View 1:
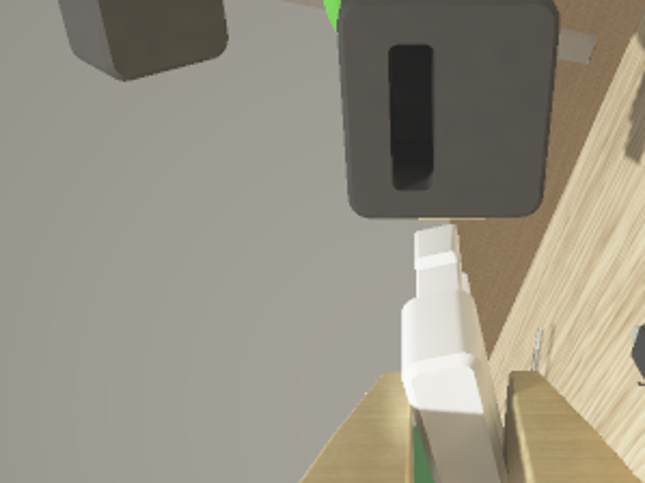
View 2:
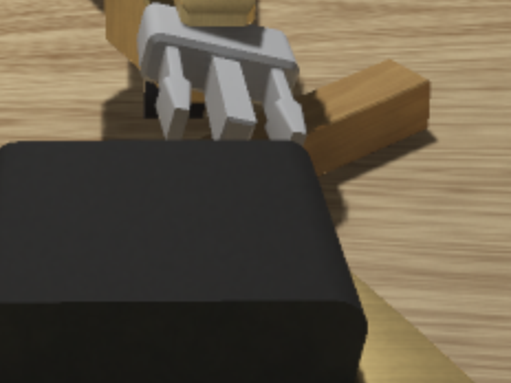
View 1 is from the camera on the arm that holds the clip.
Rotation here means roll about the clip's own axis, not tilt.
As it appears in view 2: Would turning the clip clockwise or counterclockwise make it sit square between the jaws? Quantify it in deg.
counterclockwise, 13°
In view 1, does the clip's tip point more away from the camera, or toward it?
away
